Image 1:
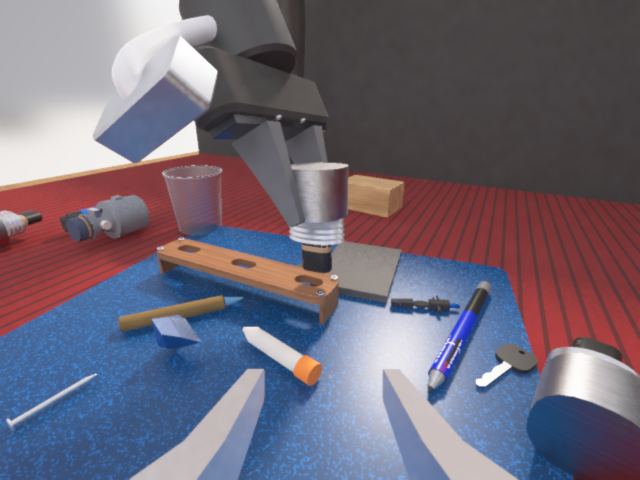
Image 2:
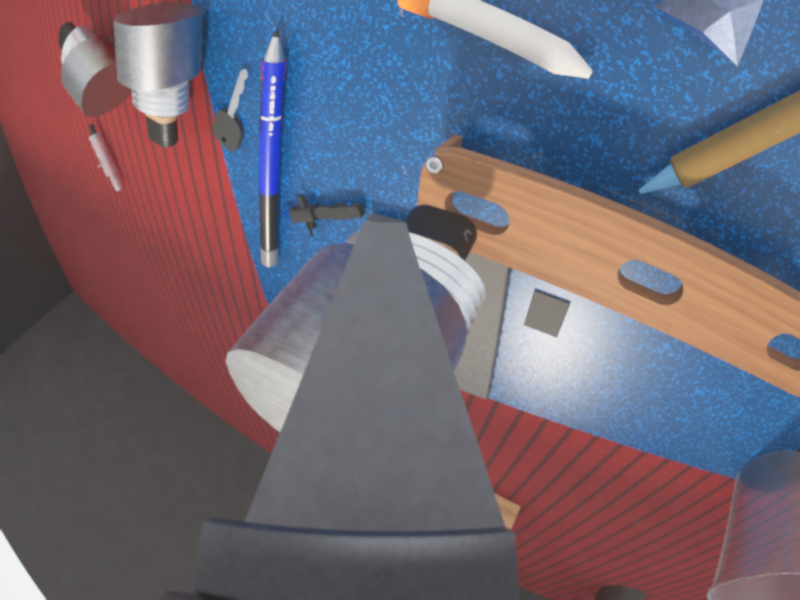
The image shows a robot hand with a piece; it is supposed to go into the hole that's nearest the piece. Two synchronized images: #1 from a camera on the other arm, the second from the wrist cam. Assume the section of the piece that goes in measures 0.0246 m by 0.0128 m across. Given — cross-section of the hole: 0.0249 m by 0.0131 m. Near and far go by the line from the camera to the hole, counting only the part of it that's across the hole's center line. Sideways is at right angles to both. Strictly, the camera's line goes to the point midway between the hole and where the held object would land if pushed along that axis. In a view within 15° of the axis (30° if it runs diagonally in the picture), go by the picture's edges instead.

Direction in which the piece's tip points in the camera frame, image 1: [0.01, 0.95, 0.32]
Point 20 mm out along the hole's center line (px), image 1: (308, 258)
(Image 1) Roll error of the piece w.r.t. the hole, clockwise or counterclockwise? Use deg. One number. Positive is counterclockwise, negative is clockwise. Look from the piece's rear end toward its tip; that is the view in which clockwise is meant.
0
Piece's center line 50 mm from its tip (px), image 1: (315, 207)
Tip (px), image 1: (317, 269)
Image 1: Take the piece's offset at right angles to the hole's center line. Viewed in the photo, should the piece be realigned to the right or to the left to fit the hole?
Left
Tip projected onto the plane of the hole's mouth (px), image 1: (316, 282)
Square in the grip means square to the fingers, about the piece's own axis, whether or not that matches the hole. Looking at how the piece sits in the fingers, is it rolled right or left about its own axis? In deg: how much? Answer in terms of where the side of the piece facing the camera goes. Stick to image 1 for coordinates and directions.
0°
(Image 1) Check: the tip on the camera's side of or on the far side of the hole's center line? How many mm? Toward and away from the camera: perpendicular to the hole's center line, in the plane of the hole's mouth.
Camera's side, 2.5 mm
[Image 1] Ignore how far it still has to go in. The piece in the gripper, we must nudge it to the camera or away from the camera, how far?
Away from the camera, 2.5 mm.
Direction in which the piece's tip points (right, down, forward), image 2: [0.43, -0.66, 0.62]
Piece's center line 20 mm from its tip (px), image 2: (420, 259)
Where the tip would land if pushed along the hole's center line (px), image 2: (457, 208)
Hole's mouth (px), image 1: (308, 280)
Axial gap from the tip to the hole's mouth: 12.0 mm
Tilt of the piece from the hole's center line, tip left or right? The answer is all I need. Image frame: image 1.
Right
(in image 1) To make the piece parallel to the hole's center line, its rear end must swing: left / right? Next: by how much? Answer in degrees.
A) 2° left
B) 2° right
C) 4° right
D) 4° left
B
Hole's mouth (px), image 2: (476, 213)
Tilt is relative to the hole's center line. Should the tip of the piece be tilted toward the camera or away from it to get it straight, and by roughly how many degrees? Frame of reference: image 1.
Away from the camera, 5°
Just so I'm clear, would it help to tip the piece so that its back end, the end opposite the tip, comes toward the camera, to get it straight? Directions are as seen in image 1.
Yes
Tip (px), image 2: (443, 224)
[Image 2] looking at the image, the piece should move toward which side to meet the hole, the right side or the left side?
the right side
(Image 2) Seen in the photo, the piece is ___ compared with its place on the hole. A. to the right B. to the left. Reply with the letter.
B
